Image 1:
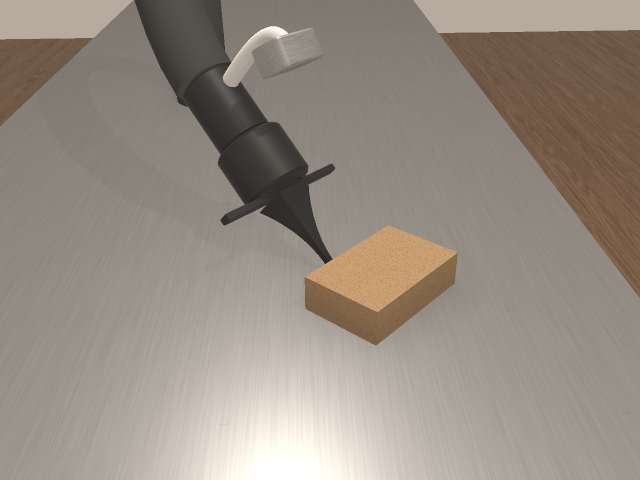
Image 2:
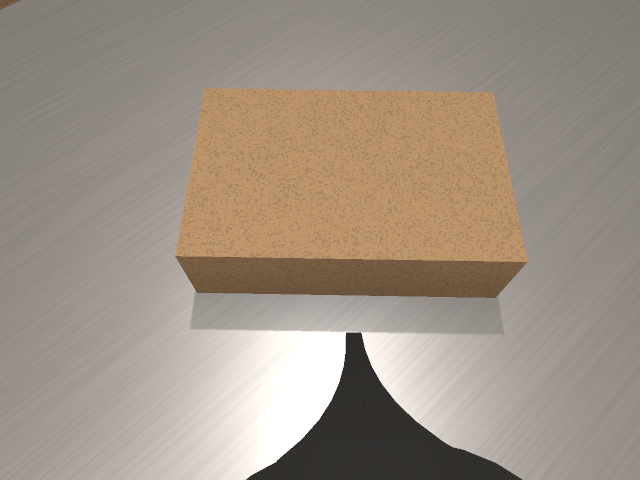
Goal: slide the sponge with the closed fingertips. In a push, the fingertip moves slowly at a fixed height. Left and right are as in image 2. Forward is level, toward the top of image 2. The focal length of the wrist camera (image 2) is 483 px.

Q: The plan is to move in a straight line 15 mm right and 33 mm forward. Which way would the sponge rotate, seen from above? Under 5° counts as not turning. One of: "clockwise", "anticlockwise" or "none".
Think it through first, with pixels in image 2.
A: The push goes from (353, 338) to (392, 245).
In image 2, it goes mostly up.
The center of mass is at (347, 190). Projected to the push's height, it's at (346, 199).
The push's line passes right of the center of mass.
Pushing up, right of the center of mass, turns it counterclockwise.
Answer: anticlockwise

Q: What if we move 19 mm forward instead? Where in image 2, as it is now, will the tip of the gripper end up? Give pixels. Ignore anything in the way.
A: (351, 283)

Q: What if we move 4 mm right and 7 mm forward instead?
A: (365, 316)

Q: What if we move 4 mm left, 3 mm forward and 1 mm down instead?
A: (339, 331)
